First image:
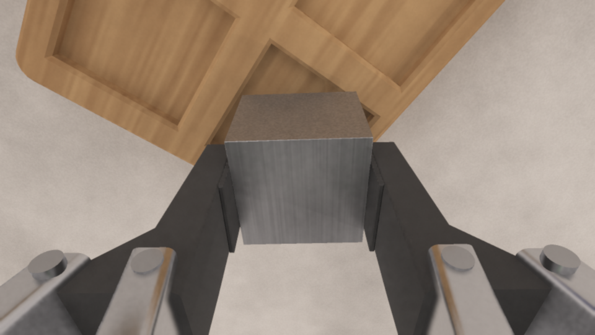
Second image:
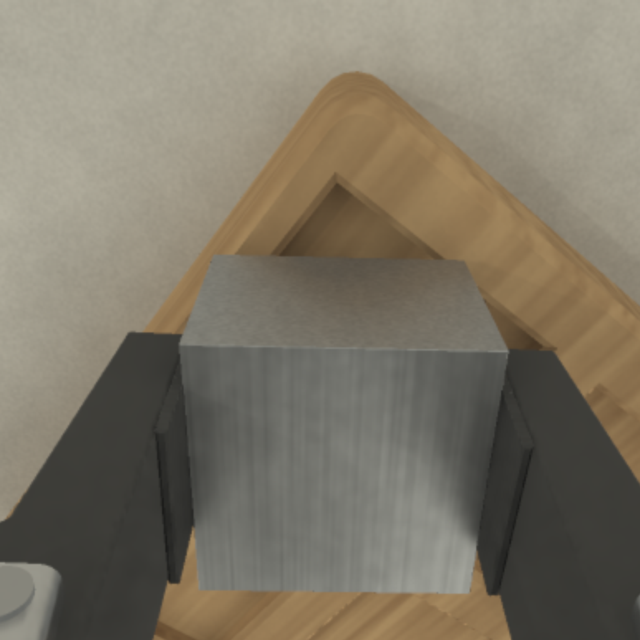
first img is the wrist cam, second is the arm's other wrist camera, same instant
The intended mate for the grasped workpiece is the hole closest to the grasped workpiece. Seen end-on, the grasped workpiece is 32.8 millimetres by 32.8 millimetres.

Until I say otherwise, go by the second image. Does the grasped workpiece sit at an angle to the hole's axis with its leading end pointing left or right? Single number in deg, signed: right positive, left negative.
-1

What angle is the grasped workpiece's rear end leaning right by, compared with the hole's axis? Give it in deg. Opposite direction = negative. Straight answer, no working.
1

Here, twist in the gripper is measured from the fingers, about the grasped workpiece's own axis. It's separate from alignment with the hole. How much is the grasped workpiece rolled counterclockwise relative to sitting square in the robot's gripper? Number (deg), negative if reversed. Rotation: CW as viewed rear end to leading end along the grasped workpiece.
1

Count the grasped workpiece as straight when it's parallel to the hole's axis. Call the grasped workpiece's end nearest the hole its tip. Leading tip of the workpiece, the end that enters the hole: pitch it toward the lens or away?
Toward the lens

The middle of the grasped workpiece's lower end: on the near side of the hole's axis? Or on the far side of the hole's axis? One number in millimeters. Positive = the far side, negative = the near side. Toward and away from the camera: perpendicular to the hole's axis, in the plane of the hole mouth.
-2.3

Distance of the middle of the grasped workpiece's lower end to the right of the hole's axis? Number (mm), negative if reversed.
-3.2

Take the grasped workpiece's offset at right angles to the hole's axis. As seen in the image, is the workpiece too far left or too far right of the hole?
Too far left
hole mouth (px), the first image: (290, 131)
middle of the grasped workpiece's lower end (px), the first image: (300, 142)
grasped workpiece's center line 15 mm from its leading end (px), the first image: (300, 169)
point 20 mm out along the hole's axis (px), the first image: (288, 164)
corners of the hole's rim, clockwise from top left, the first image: (271, 44), (375, 117), (304, 198), (208, 145)
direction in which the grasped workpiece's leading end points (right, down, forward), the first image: [0.01, -0.56, 0.83]
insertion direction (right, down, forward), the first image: [0.00, -0.53, 0.85]
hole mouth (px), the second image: (357, 369)
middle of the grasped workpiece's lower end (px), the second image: (335, 368)
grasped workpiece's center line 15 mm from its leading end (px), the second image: (337, 423)
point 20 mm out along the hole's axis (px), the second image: (362, 448)
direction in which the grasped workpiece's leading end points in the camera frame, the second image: [-0.01, -0.49, 0.87]
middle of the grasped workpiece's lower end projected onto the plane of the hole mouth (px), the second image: (335, 355)
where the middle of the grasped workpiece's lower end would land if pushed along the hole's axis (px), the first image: (300, 137)

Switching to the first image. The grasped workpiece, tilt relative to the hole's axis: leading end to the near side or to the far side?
near side

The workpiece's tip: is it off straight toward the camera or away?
Toward, by 2°.
